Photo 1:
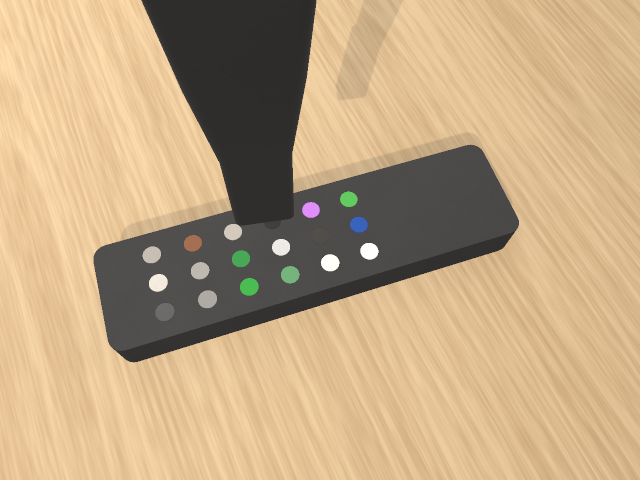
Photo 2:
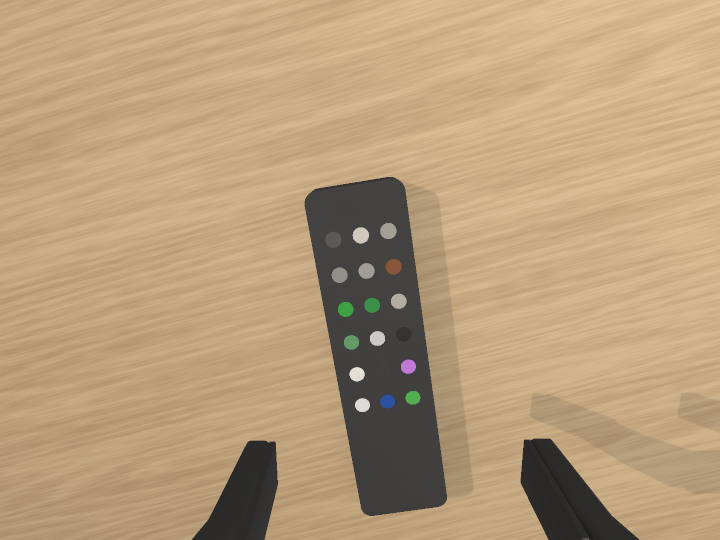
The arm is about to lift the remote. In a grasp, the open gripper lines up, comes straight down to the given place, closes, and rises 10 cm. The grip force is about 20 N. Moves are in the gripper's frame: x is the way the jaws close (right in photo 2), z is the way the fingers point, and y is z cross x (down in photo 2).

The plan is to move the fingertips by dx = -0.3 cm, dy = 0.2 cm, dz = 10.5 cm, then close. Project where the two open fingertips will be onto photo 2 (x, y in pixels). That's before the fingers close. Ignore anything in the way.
[307, 326] and [440, 326]

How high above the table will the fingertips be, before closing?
0.8 cm

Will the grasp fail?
No
